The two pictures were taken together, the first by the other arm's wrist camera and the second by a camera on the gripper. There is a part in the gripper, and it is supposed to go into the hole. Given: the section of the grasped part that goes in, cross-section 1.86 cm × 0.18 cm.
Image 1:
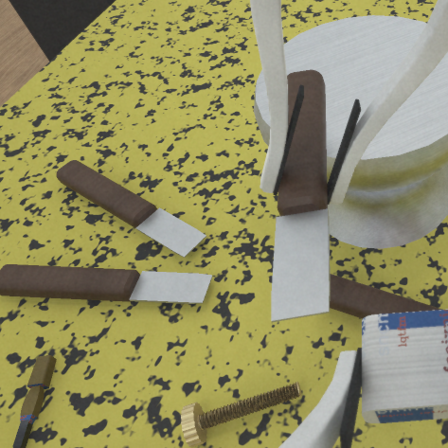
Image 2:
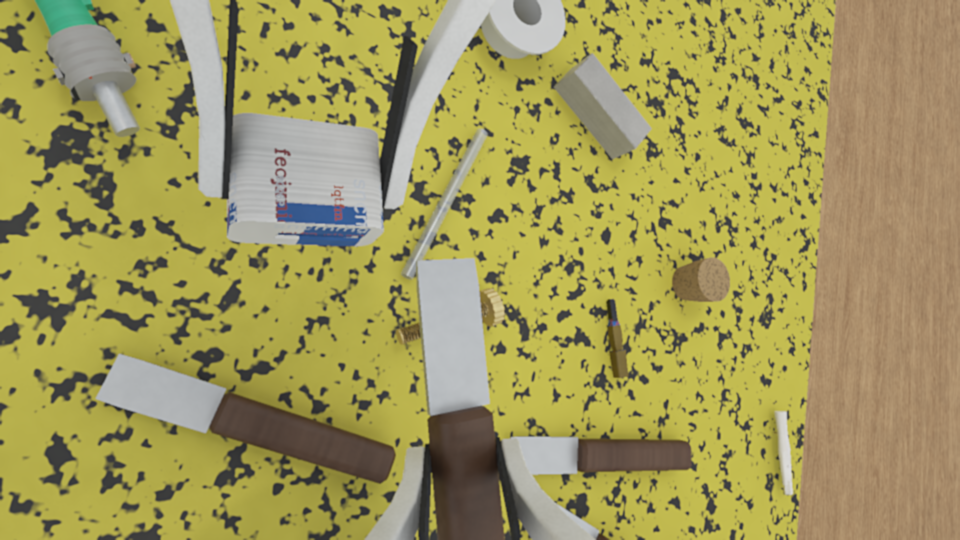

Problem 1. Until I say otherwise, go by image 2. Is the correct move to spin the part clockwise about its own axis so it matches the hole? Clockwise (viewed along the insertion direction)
no

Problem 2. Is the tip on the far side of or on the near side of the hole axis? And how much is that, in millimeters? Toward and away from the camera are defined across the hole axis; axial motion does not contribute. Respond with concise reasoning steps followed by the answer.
Image 2: tip at (445, 259), hole at (320, 237)
Image 1: tip at (300, 316), hole at (411, 324)
Let g be the gap along the axis, d the offset away from image 2's camera, and s the offset to the right in image 2
s ≈ 32.5 mm
In image 2 it looks 6.8 mm out along the axis: 0.96 g + 0.28 d - 0.03 s = 6.8
In image 1 it looks 4.5 mm out along the axis: 0.94 g - 0.33 d + 0.1 s = 4.5
Solving: g = 5.0 mm, d = 10.5 mm
Answer: far side, 10.5 mm

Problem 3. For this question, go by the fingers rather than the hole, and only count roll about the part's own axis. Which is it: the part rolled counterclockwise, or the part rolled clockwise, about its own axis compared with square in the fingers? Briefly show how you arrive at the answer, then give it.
Across its tip, its midline runs from (416, 261) to (473, 258)
Square in the fingers, that would run from (413, 262) to (477, 256)
So it's rolled about 28° clockwise
Answer: clockwise

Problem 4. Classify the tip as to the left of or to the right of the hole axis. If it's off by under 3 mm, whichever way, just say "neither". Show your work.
Tip at (445, 259), hole at (320, 237)
Gap along the axis ≈ 5.1 mm
Pushed straight in, it lands at (444, 242)
Its miss has a component of 123.1 px right
Scale that way ≈ 3.79 px/mm
Offset = 123.1 / 3.79 = 32.5 mm
Answer: right

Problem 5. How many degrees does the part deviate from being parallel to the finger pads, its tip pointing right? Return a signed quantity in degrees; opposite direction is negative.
-1

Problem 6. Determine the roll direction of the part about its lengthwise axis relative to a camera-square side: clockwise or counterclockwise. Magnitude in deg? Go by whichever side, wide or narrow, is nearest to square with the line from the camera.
clockwise, 28 degrees

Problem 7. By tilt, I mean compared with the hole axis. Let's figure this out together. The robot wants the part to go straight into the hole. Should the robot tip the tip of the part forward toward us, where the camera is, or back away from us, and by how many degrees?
Back away from us, 8 degrees.

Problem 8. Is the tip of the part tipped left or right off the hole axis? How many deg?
left, 1 degree
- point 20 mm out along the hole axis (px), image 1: (408, 265)
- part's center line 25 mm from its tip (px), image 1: (301, 251)
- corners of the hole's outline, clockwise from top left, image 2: (279, 233), (361, 236), (358, 240), (277, 237)
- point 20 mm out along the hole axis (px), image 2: (323, 315)
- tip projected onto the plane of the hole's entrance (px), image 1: (299, 332)

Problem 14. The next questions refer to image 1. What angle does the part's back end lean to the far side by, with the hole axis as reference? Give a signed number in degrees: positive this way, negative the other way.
+8
